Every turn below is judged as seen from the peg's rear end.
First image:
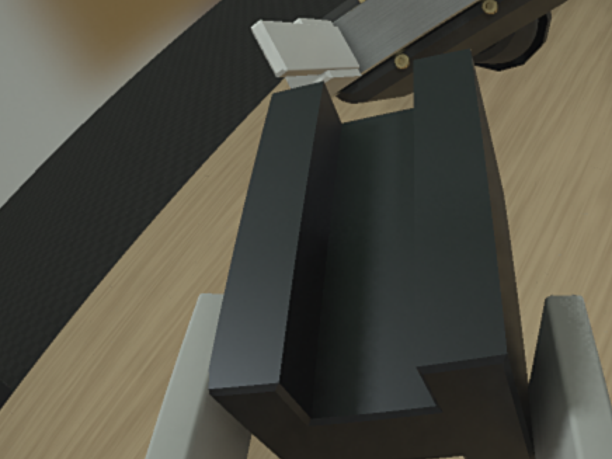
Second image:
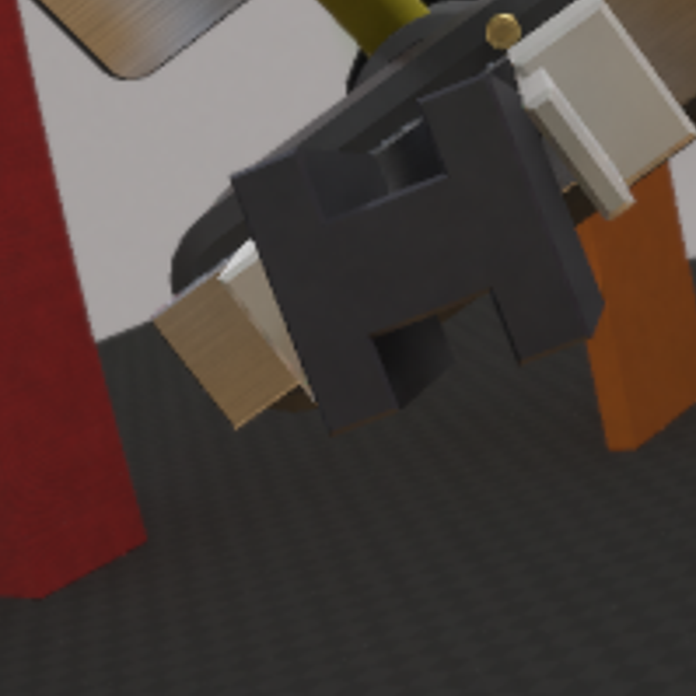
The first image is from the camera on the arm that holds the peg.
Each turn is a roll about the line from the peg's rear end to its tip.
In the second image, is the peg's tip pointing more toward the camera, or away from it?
Toward

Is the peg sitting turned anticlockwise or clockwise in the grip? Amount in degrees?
14° anticlockwise

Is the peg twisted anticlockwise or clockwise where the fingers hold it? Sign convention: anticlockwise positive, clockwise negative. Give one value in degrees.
+14
